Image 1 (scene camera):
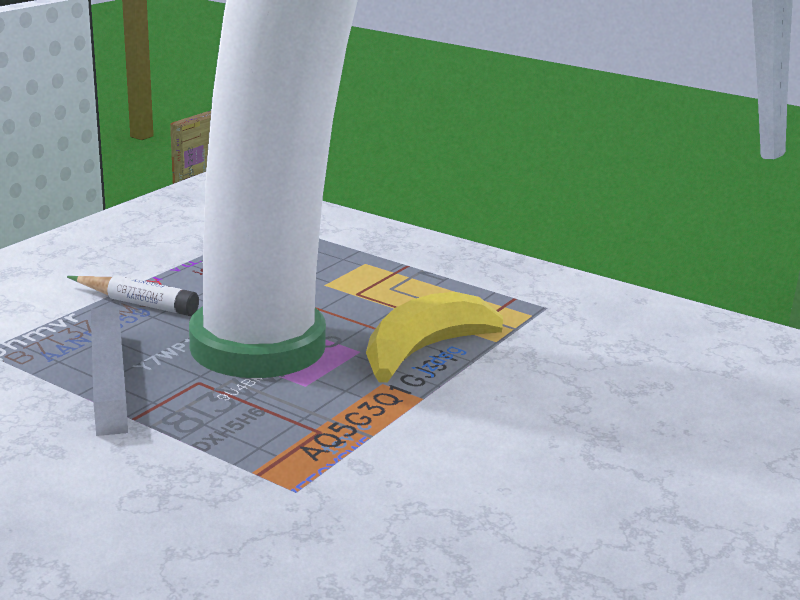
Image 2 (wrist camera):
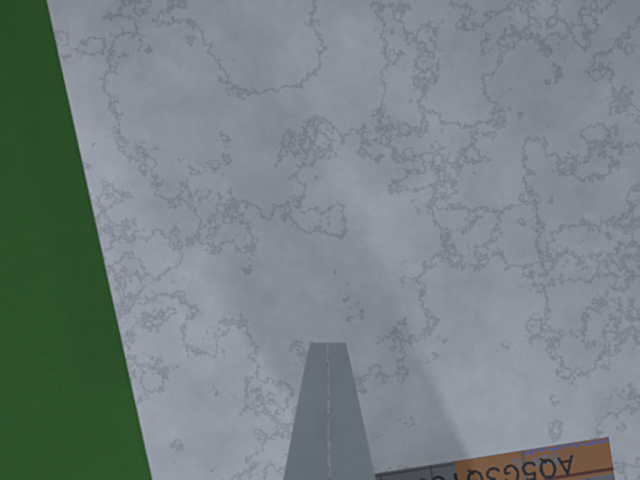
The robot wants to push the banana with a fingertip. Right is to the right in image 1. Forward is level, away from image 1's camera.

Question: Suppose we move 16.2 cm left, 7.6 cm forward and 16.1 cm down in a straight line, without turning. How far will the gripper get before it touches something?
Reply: All the way
